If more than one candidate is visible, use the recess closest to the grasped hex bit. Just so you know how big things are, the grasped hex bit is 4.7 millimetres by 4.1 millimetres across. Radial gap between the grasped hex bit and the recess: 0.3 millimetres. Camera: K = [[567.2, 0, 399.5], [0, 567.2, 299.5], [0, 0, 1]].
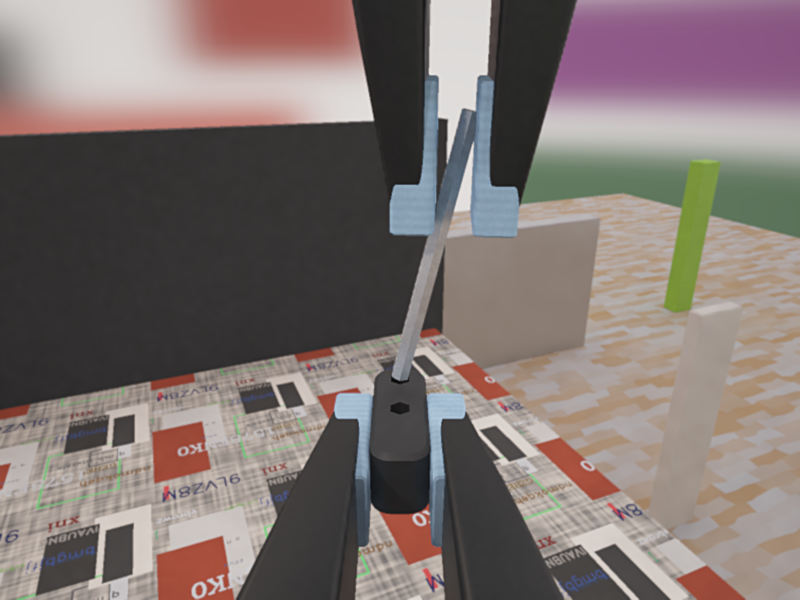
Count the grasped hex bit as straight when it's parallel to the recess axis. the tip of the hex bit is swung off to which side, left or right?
left

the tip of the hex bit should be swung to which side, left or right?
right

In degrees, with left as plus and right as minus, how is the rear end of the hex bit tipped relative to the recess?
-13°

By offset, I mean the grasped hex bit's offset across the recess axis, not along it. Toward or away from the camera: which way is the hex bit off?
Toward the camera

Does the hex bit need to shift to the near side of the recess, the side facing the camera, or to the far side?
far
